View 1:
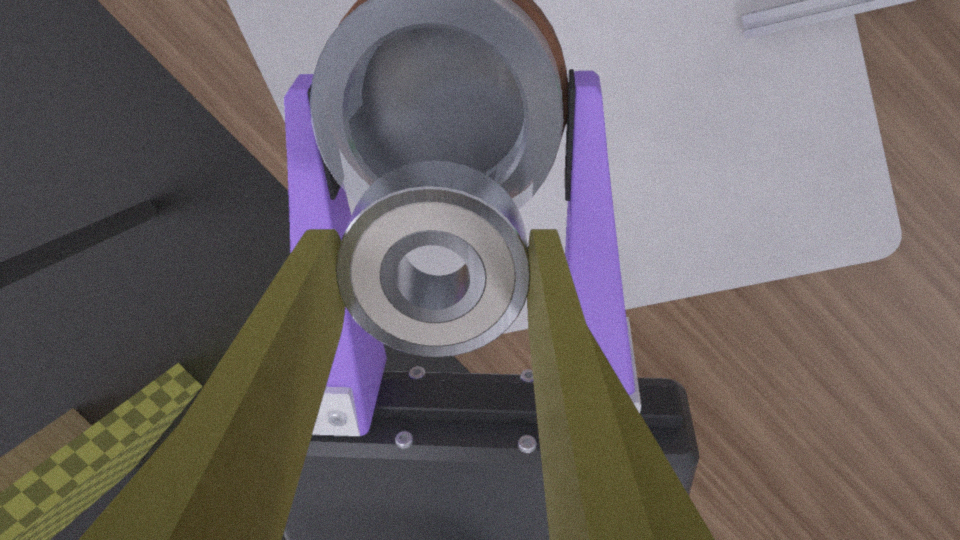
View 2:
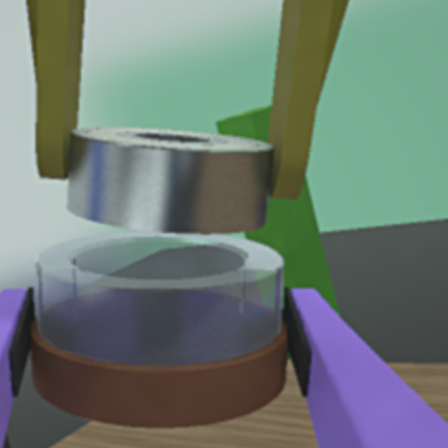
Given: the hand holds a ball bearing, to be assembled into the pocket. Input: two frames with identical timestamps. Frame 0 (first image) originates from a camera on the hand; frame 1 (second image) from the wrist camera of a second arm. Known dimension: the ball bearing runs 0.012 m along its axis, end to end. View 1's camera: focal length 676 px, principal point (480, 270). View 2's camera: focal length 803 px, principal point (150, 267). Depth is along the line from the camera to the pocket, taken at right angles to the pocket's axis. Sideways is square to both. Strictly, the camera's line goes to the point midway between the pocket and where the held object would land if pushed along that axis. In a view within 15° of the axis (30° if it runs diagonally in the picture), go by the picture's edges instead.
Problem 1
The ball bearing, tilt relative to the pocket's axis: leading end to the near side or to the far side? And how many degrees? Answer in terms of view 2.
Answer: 0°

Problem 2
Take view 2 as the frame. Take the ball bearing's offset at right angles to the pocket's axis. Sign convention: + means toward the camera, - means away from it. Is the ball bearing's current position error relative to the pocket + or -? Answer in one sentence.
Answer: The error is +.

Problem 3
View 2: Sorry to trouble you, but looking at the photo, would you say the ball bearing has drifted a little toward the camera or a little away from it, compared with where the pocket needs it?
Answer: toward

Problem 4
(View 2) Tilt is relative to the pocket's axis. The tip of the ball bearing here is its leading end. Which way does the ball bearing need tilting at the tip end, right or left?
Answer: Right

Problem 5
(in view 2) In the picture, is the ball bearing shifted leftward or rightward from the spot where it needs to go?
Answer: It's shifted rightward.
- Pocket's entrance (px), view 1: (434, 121)
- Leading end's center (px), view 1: (437, 245)
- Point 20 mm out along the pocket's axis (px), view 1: (417, 158)
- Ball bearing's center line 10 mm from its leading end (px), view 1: (433, 272)
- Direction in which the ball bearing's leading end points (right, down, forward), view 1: [0.01, -0.48, 0.88]
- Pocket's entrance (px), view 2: (159, 255)
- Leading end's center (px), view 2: (166, 212)
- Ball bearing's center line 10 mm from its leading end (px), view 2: (171, 151)
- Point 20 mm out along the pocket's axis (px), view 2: (159, 150)
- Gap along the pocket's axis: 12.0 mm
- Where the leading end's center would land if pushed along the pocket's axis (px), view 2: (165, 283)
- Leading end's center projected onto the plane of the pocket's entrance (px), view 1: (445, 218)
